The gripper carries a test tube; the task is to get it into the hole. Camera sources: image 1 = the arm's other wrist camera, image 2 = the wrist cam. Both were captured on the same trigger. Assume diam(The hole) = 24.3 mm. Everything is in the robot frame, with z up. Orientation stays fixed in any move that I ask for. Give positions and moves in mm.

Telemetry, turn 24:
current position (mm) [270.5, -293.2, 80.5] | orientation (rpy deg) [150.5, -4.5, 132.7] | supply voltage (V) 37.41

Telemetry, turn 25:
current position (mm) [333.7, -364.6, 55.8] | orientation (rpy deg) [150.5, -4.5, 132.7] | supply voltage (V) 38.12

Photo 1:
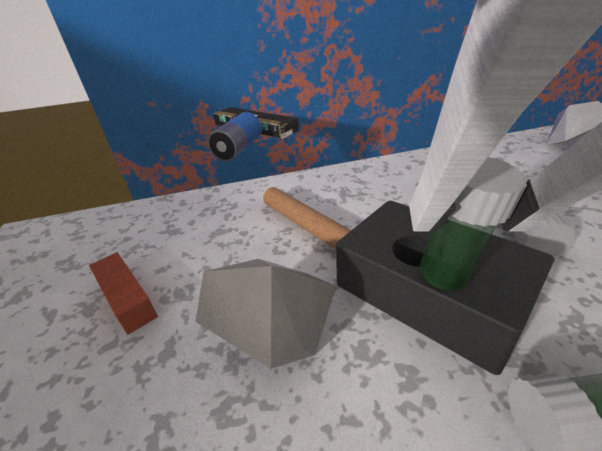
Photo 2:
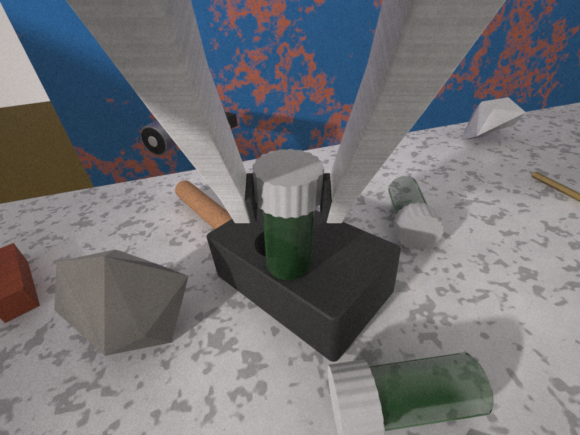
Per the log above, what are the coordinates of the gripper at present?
[333.7, -364.6, 55.8]
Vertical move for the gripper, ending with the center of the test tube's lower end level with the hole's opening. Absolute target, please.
[333.7, -364.6, 54.6]
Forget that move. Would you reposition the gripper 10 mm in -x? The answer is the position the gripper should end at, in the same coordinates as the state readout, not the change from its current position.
[323.7, -364.6, 55.8]
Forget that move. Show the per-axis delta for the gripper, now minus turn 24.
[63.2, -71.4, -24.7]
